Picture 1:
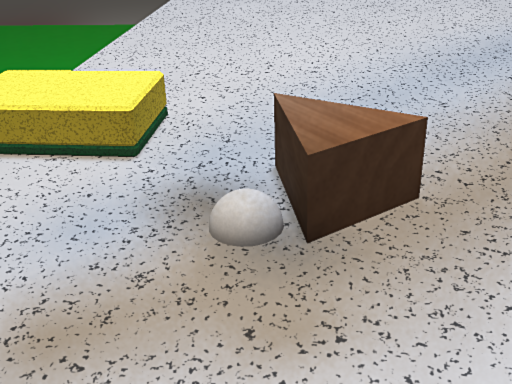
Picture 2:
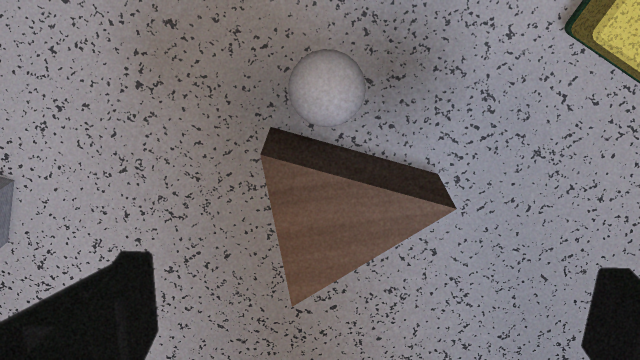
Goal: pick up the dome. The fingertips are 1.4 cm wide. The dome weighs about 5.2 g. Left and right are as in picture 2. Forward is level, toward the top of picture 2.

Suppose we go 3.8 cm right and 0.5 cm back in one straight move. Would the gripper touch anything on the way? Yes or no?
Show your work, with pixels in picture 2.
Path of the gripper's tip: (372, 300) to (578, 327)
Height above the table: 14.6 cm to 14.6 cm
Nothing is in the way.
Answer: No
